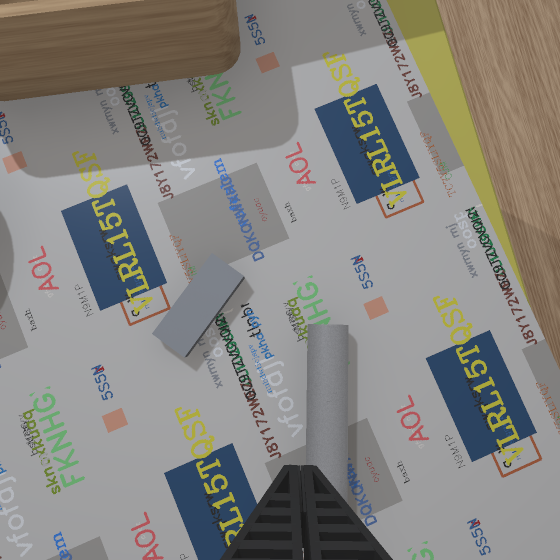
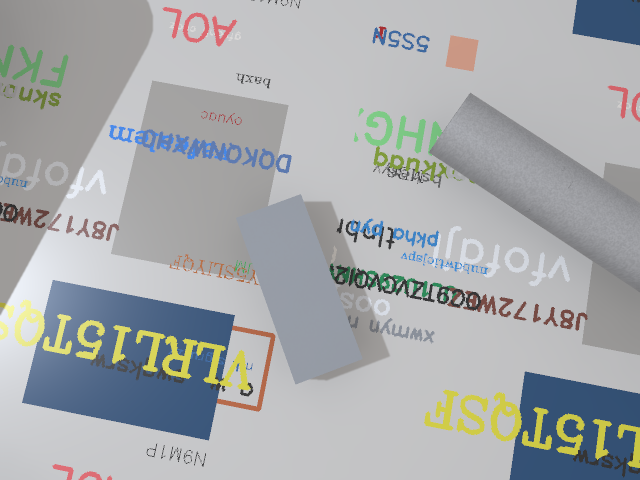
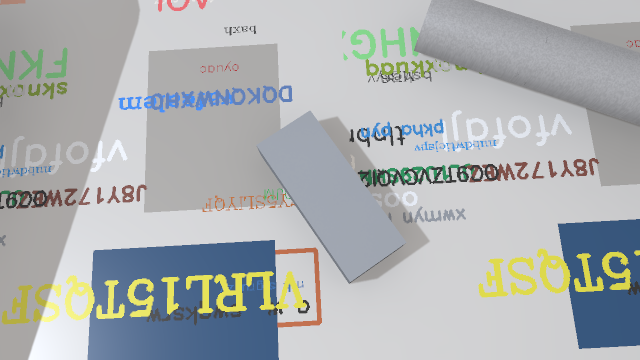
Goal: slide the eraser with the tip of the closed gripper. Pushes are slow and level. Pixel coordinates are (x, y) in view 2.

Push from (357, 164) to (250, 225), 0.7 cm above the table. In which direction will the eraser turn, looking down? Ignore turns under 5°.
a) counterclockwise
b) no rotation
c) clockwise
a
